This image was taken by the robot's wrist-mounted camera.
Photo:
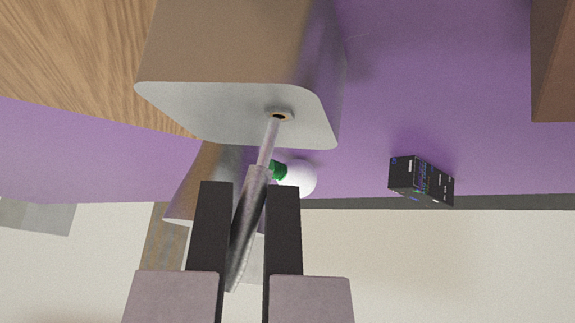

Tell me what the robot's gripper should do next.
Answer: Swing the gripped plug's rear end 7 degrees right, pivoting on its tip. Move the gripped plug 1 mm right and 1 mm to the near side. Then slide it straight in.
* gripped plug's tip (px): (276, 118)
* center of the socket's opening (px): (279, 116)
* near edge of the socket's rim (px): (279, 113)
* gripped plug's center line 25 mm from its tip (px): (255, 189)
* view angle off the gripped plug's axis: 70 degrees
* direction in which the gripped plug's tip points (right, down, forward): [0.26, -0.93, 0.25]
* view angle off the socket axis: 69 degrees
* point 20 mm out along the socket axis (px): (269, 174)
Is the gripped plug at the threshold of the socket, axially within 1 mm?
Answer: yes
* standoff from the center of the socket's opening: 0 mm
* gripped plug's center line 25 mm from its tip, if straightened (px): (264, 191)
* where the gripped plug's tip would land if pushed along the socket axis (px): (276, 117)
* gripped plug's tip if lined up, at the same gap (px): (278, 117)
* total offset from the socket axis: 1 mm
